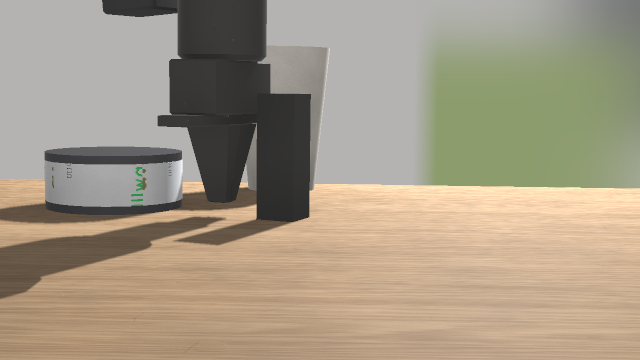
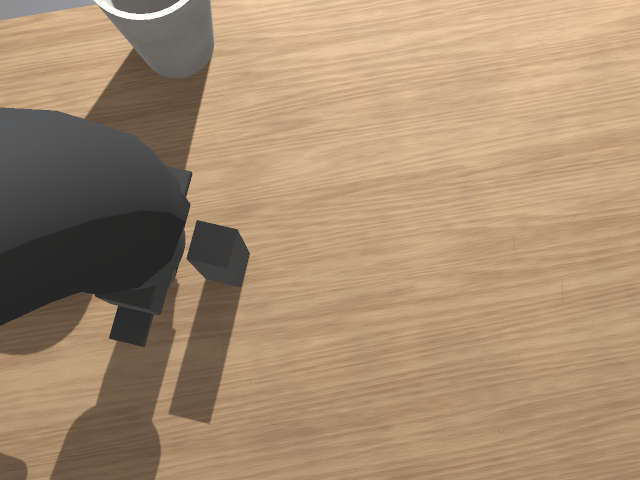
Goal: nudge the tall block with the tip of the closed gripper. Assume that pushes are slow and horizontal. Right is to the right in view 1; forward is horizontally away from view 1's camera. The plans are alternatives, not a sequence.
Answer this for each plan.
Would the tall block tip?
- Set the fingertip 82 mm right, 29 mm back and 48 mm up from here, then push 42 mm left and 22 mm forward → Yes
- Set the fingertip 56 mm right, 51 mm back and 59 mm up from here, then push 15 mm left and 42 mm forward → Yes
